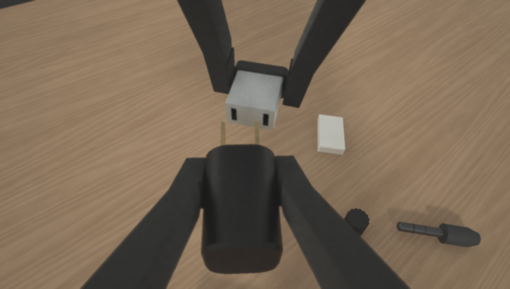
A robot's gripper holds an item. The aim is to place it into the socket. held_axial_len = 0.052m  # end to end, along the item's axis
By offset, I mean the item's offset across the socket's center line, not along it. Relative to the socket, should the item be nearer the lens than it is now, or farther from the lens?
Nearer
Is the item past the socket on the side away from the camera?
Yes
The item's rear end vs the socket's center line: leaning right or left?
right
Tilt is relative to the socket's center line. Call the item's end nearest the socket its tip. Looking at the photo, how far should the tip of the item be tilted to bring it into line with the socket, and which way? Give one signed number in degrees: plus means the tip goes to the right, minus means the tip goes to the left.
15°
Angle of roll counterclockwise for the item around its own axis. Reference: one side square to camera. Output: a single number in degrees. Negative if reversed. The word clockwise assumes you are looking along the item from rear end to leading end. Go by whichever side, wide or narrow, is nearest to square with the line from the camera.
0
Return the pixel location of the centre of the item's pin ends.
[239, 126]
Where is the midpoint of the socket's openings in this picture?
[249, 117]
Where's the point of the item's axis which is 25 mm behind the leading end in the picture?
[240, 182]
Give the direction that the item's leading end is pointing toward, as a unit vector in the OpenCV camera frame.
[-0.04, -0.81, 0.58]
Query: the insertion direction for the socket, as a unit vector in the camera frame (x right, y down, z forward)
[0.21, -0.79, 0.58]
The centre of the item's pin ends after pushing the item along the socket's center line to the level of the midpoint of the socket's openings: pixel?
[241, 119]
